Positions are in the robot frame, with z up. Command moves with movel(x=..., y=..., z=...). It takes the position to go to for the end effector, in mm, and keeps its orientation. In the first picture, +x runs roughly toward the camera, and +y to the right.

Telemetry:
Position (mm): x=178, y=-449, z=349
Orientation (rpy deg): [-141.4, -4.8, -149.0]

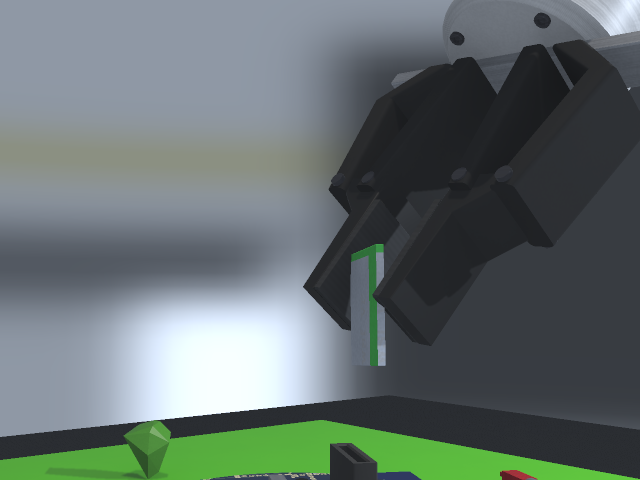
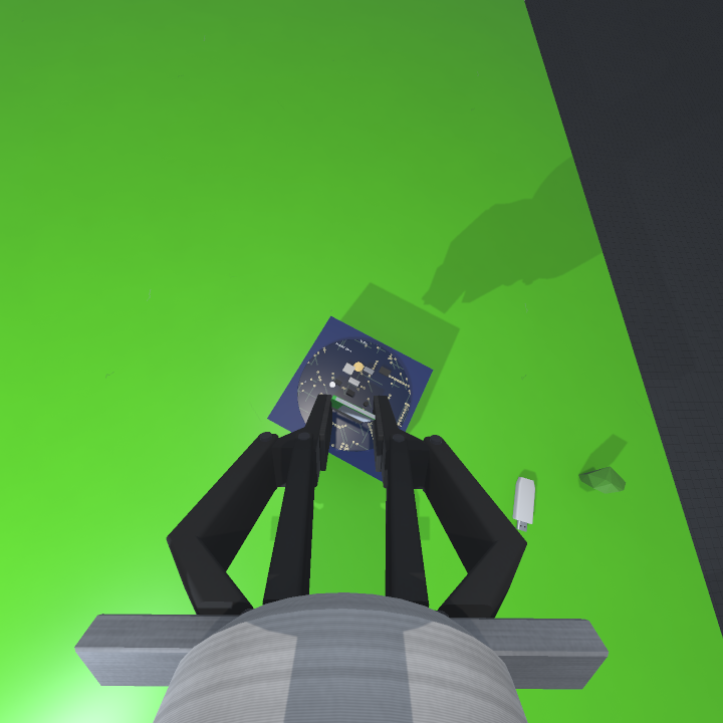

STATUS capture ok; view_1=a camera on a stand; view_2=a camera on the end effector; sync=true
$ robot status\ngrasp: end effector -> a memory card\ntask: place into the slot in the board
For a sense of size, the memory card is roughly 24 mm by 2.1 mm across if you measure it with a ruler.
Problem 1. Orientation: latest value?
[-141.4, -4.8, -149.0]

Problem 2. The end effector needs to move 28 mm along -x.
movel(x=150, y=-449, z=349)
